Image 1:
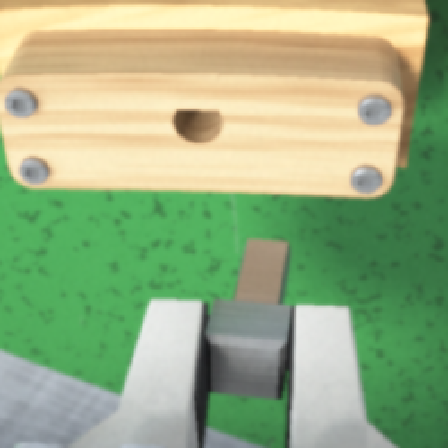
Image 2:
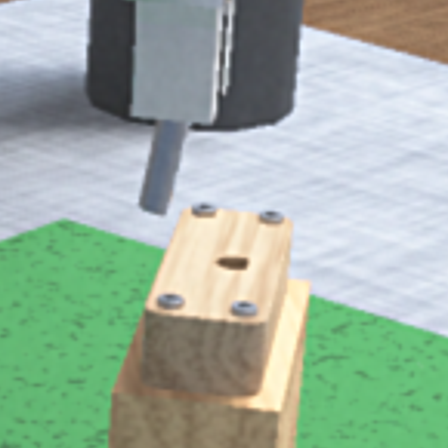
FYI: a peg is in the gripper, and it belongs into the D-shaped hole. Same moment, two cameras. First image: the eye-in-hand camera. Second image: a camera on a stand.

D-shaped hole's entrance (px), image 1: (198, 122)
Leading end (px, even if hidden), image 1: (267, 250)
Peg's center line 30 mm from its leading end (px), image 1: (247, 355)
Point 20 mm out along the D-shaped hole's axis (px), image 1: (185, 188)
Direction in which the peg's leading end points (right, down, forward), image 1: [0.09, -0.67, 0.73]
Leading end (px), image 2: (156, 210)
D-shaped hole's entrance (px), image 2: (236, 263)
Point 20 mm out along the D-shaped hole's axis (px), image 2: (243, 180)
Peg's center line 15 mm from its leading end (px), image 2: (171, 146)
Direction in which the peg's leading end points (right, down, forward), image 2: [-0.22, 0.91, 0.35]
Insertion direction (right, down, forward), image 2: [-0.08, 0.91, 0.41]
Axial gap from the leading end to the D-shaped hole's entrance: 15.4 mm
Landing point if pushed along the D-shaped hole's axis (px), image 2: (152, 275)
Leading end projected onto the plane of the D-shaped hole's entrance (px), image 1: (271, 197)
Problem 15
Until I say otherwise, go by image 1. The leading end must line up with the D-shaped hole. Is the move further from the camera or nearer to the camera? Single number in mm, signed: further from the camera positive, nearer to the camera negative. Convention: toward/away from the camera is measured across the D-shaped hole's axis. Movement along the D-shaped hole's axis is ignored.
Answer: -16.2
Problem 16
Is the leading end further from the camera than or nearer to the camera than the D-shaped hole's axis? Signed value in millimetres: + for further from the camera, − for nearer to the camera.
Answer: 16.2
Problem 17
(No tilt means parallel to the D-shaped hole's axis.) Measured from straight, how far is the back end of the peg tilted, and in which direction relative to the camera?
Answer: 8°, toward the camera
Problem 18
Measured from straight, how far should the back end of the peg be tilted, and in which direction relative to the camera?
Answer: 8°, away from the camera
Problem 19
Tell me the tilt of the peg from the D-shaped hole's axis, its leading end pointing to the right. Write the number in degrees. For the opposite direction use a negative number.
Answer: 5
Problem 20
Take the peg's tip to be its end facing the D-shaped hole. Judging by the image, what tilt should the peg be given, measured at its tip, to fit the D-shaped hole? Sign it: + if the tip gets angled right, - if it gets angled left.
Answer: -5°
